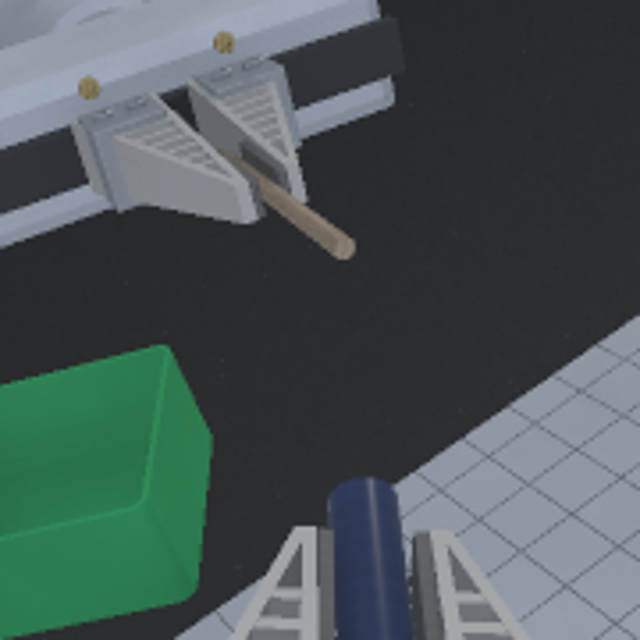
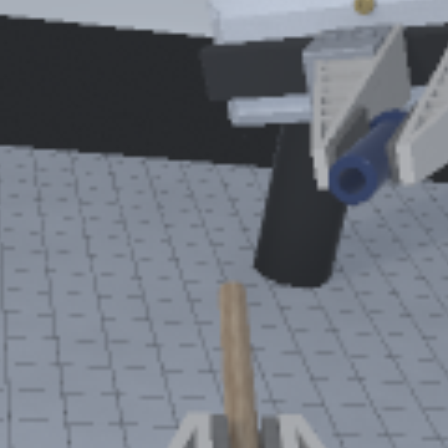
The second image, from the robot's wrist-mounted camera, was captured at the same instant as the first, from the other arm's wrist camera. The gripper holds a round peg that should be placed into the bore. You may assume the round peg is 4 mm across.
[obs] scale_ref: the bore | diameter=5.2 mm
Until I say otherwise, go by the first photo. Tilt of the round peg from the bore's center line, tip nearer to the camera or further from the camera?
Nearer
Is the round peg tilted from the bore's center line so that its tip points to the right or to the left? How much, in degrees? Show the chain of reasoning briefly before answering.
Tip at (344, 248)
30 mm back along its center line: (281, 200)
If it were straight, that would be at (336, 161)
The difference has a component of 58.5 px to the left
At about 5.27 px/mm, that's 58.5 / 5.27 = 11.1 mm
Its rear end leans asin(11.1 / 30) = 22° that way, so its tip points to the right
Answer: Right, 22 degrees
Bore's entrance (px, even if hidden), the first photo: (362, 501)
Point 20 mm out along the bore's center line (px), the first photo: (354, 404)
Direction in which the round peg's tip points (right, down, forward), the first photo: [0.38, 0.45, -0.80]
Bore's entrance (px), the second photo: (351, 180)
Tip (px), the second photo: (232, 293)
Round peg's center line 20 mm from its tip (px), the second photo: (237, 371)
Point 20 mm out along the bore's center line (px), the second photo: (320, 210)
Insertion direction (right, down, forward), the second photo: [0.38, -0.37, 0.85]
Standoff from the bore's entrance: 61.8 mm
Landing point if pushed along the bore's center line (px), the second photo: (347, 183)
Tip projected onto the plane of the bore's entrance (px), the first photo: (368, 503)
